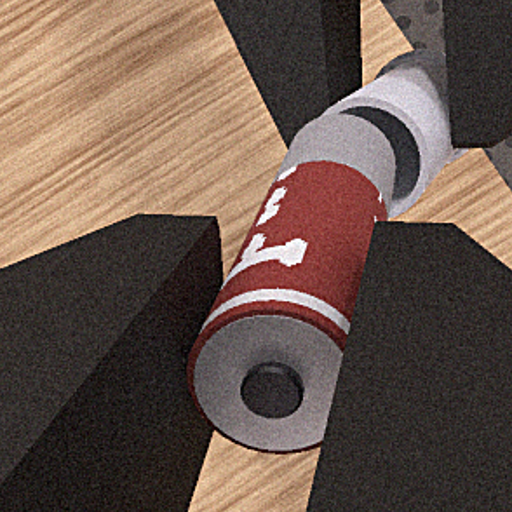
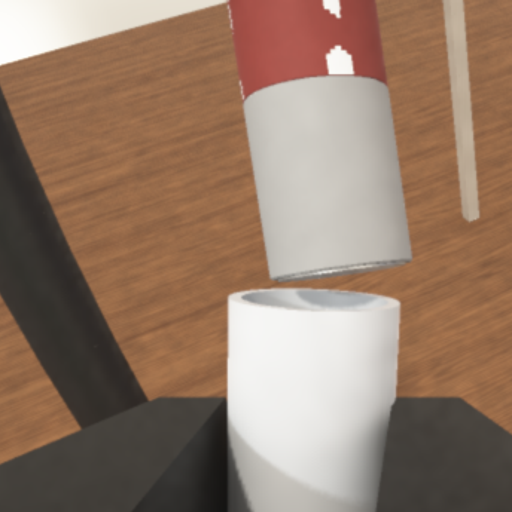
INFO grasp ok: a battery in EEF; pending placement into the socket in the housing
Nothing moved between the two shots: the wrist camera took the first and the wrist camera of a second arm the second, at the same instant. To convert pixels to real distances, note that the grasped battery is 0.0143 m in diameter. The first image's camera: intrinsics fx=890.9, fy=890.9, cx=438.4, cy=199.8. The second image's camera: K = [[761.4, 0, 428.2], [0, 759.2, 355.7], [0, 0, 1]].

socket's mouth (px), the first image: [367, 160]
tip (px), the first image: [341, 164]
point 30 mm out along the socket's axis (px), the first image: [284, 233]
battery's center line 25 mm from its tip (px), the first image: [316, 248]
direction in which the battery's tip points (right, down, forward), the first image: [0.01, -0.39, 0.92]
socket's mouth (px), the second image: [315, 299]
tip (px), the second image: [342, 273]
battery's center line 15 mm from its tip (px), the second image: [320, 122]
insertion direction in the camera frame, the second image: [-0.06, 0.98, 0.20]
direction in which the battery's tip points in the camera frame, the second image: [0.14, 0.99, 0.08]
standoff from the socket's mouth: 2.8 mm
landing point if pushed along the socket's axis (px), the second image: [341, 300]
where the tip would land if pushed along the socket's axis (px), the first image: [348, 159]
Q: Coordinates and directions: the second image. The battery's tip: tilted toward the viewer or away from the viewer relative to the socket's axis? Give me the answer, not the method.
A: toward
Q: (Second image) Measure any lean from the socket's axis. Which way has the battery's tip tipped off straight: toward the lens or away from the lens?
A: Toward the lens, by 8°.
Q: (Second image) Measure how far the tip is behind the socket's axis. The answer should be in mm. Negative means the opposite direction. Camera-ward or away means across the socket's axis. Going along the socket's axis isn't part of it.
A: -0.5
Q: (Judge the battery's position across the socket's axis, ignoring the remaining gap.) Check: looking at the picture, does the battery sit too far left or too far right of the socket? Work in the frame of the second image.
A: Too far right
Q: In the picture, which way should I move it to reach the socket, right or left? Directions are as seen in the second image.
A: left
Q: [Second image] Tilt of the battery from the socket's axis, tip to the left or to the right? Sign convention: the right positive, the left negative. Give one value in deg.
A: +10
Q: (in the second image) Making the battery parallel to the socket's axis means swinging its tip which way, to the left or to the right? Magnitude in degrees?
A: 10° left
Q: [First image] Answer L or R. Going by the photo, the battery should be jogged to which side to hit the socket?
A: R
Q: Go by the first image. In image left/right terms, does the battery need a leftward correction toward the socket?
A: No
